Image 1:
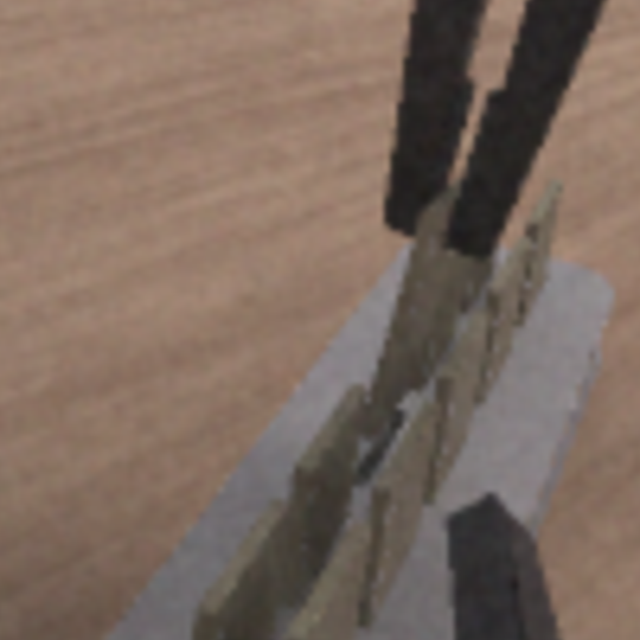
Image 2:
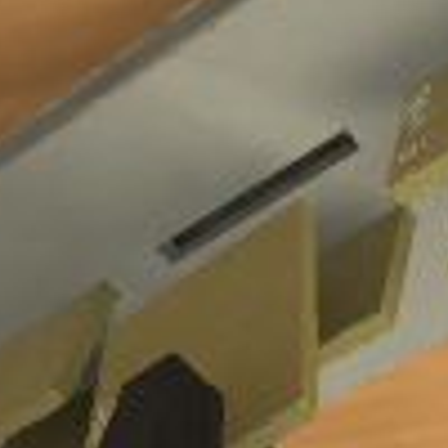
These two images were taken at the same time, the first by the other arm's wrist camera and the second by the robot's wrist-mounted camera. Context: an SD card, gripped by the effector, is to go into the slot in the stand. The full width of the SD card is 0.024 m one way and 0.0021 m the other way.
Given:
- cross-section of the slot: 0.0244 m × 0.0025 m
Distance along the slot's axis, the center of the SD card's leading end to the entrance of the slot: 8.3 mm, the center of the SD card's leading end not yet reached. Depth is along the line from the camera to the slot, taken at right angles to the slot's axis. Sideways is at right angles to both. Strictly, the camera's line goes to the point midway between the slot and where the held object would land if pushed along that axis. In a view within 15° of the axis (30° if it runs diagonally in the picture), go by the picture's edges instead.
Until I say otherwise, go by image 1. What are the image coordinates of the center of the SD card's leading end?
[386, 411]

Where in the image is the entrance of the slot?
[380, 446]

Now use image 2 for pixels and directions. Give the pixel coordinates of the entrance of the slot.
[255, 199]

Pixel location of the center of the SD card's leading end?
[209, 270]

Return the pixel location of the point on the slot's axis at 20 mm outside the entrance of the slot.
[213, 308]

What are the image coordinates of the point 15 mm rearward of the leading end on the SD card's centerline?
[201, 360]

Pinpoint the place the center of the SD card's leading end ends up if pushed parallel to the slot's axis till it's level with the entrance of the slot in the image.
[226, 227]

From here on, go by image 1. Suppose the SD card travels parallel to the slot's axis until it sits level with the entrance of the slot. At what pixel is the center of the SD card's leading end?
[378, 462]

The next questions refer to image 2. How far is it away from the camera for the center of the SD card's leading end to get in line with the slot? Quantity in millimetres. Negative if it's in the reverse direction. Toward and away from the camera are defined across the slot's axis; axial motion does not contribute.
-4

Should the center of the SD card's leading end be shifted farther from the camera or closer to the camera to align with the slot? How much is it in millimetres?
closer, 4 mm

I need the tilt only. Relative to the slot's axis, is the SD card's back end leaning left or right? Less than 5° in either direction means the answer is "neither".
right

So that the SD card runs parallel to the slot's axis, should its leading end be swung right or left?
right

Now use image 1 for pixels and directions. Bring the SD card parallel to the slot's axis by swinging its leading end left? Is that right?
no
